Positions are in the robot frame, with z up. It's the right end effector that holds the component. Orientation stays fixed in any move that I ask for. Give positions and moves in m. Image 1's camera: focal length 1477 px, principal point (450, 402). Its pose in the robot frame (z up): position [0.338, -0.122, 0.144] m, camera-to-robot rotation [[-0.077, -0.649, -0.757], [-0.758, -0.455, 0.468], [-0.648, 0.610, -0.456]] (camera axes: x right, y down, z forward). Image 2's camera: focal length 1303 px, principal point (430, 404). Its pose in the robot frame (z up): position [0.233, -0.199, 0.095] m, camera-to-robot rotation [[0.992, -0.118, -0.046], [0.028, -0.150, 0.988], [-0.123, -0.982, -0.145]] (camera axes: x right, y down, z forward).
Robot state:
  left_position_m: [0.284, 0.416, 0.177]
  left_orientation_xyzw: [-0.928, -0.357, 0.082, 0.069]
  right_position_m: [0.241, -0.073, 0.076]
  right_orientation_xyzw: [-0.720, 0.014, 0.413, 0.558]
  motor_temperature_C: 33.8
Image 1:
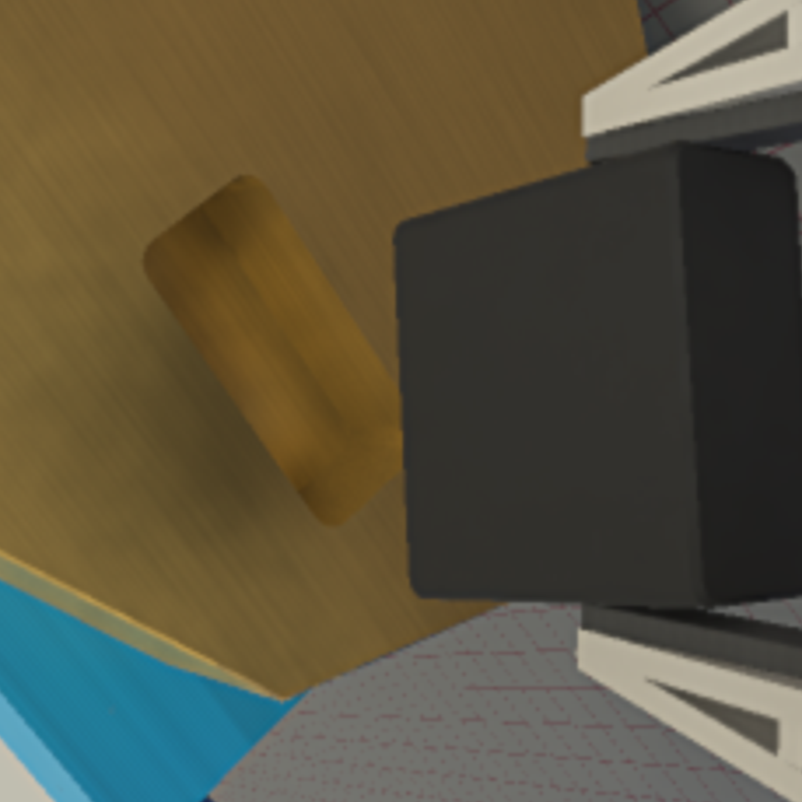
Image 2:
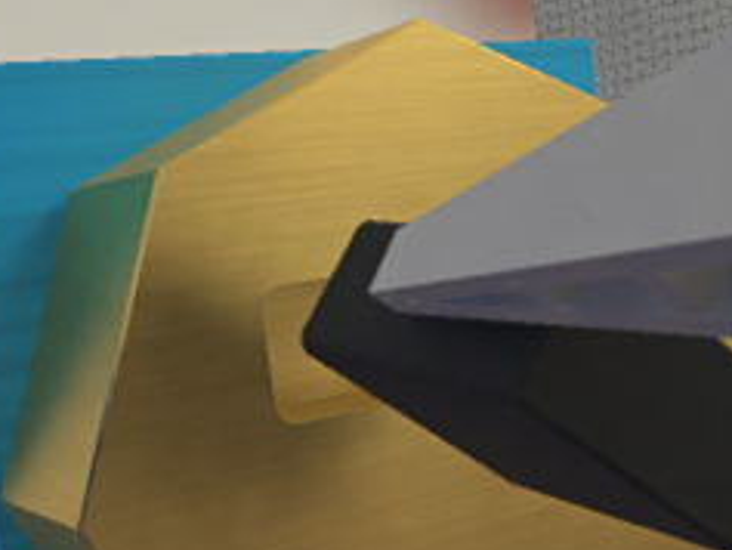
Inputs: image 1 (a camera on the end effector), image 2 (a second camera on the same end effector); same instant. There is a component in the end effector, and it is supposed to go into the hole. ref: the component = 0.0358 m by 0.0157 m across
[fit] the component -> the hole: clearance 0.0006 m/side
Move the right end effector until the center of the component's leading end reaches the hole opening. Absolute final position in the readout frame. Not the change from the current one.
[0.235, -0.050, 0.077]
